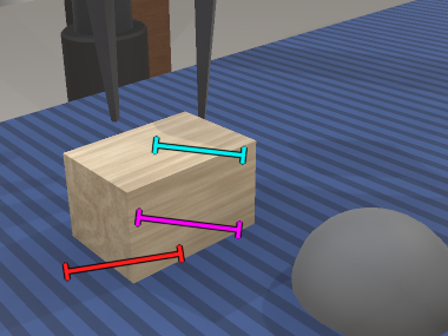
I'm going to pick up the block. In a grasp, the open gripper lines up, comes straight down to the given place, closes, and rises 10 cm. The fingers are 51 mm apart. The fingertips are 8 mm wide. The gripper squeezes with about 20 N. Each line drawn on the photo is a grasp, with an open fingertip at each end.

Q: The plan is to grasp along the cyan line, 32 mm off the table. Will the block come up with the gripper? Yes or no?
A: No
